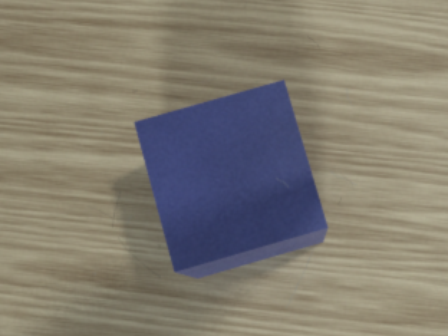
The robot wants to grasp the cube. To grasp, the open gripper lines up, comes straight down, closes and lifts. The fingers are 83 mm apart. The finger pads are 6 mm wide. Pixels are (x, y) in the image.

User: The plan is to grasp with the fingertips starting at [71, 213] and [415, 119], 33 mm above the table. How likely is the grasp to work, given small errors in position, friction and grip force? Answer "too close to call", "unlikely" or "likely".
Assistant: too close to call
